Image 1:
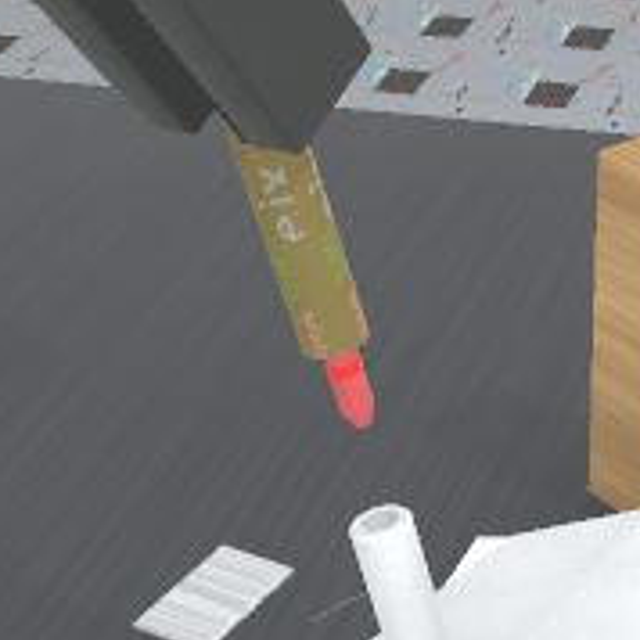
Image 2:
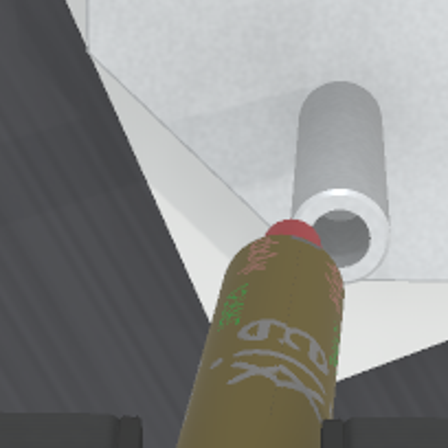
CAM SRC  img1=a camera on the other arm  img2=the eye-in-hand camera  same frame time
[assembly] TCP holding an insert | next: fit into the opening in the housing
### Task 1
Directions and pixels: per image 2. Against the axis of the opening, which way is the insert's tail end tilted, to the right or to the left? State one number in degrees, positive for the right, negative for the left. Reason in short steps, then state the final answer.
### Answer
Tip at x=293, y=236
30 mm back along its center line: x=259, y=419
If it were straight, that would be at x=280, y=419
The difference has a component of 20.8 px to the left
At about 16.99 px/mm, that's 20.8 / 16.99 = 1.2 mm
Its tail end leans asin(1.2 / 30) = 2° that way, so its tip points to the right
So: -2
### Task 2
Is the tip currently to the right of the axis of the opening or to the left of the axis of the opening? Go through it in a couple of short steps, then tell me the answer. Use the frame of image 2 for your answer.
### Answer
Tip at x=293, y=236, opening at x=339, y=238
Gap along the axis ≈ 10.9 mm
Pushed straight in, it lands at x=297, y=187
Its miss has a component of 44.4 px to the left
Scale that way ≈ 12.23 px/mm
Offset = 44.4 / 12.23 = 3.6 mm
So: Left
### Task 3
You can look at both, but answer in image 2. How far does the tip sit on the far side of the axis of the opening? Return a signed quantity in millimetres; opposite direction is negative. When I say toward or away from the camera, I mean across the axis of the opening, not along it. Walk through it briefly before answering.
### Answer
Image 2: tip at x=293, y=236, opening at x=339, y=238
Image 1: tip at x=363, y=423, opening at x=379, y=521
Let g be the gap along the axis, d the offset away from image 2's camera, and s the offset to the right in image 2
s ≈ -3.6 mm
In image 2 it looks -0.2 mm out along the axis: 0.36 g + 0.93 d + 0.03 s = -0.2
In image 1 it looks 12.2 mm out along the axis: 0.88 g - 0.25 d - 0.4 s = 12.2
Solving: g = 11.0 mm, d = -4.4 mm
So: -4.4
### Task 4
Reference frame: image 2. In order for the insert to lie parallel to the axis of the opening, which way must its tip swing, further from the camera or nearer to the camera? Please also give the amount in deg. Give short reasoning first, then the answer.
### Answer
Tip at x=293, y=236
30 mm back along its center line: x=259, y=419
If it were straight, that would be at x=280, y=419
The difference has a component of 0.3 px further from the camera
At about 15.73 px/mm, that's 0.3 / 15.73 = 0.0 mm
Its tail end leans asin(0.0 / 30) = 0° that way
So: 0°
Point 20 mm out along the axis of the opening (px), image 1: x=335, y=378
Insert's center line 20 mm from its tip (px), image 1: x=313, y=272
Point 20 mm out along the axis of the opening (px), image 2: x=339, y=340
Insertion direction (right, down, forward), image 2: [0.03, -0.20, 0.98]
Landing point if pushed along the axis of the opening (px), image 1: x=386, y=498
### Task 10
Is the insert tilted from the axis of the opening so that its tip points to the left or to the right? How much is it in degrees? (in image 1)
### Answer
Right, 1°
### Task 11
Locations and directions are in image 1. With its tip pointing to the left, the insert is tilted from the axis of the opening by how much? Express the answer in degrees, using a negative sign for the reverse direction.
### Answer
-1
